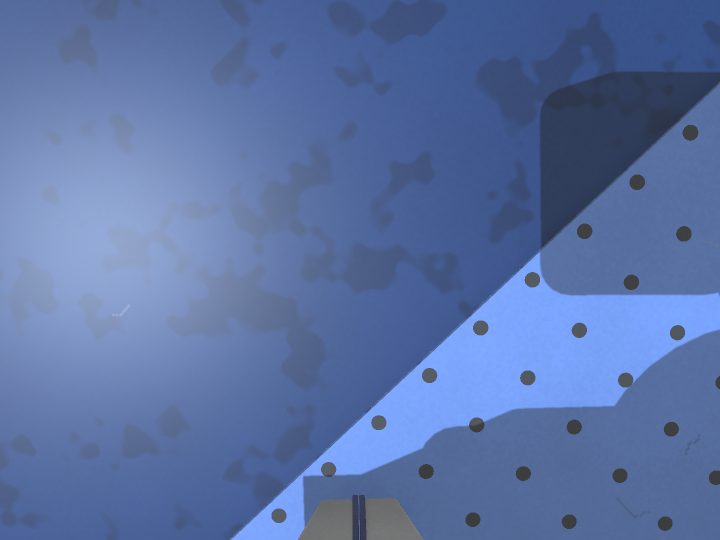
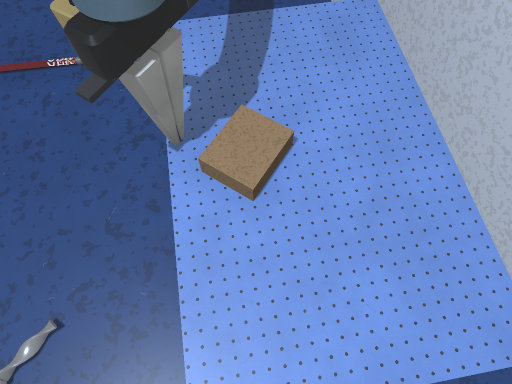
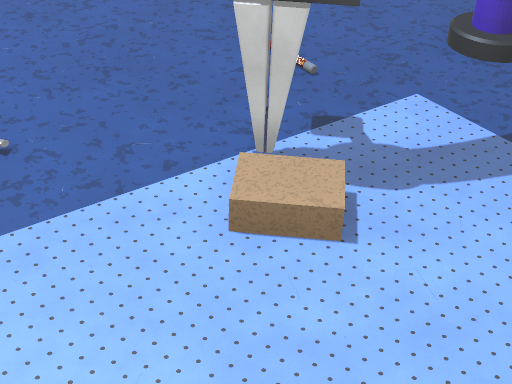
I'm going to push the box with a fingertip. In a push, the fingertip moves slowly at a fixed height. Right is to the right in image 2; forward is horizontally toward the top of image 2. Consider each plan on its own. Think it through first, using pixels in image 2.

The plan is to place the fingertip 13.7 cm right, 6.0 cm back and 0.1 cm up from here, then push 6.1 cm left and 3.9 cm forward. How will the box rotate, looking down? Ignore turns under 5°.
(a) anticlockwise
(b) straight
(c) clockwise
Center of mass: (247, 151)
Path: (312, 190) to (249, 156)
The line of the push goes through the center of mass.
That leaves almost no lever to turn it.
Answer: b

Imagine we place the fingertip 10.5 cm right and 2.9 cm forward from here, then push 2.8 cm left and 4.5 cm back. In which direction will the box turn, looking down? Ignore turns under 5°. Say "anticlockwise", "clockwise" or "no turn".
Center of mass: (247, 151)
Path: (277, 116) to (250, 152)
Looking along the push, its line passes 0.1 cm left of the center of mass.
That leaves almost no lever to turn it.
Answer: no turn

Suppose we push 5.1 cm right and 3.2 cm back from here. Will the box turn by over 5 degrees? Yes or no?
Center of mass: (247, 151)
Path: (177, 139) to (224, 166)
Looking along the push, its line passes 2.2 cm right of the center of mass.
Pushing on the right turns it counterclockwise.
Answer: Yes

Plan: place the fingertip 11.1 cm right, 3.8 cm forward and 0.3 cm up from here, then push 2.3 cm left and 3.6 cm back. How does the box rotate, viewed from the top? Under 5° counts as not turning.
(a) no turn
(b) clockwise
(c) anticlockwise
Center of mass: (247, 151)
Path: (282, 108) to (262, 136)
Looking along the push, its line passes 0.1 cm left of the center of mass.
That leaves almost no lever to turn it.
Answer: a

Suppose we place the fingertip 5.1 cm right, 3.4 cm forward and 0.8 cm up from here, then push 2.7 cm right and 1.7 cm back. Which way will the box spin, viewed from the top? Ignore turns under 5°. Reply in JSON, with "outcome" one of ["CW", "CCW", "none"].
Center of mass: (247, 151)
Path: (226, 108) to (252, 121)
Looking along the push, its line passes 3.4 cm left of the center of mass.
Pushing on the left turns it clockwise.
Answer: {"outcome": "CW"}

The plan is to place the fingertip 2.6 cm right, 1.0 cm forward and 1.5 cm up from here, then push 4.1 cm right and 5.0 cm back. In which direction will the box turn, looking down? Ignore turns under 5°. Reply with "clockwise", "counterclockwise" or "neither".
Center of mass: (247, 151)
Path: (200, 123) to (240, 166)
Looking along the push, its line passes 1.8 cm right of the center of mass.
Pushing on the right turns it counterclockwise.
Answer: counterclockwise
